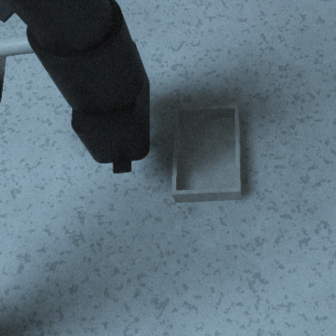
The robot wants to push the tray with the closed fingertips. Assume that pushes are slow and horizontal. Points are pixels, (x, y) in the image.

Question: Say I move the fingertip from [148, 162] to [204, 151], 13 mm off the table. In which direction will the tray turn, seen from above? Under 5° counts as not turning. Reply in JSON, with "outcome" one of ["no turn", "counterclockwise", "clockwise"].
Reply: {"outcome": "no turn"}
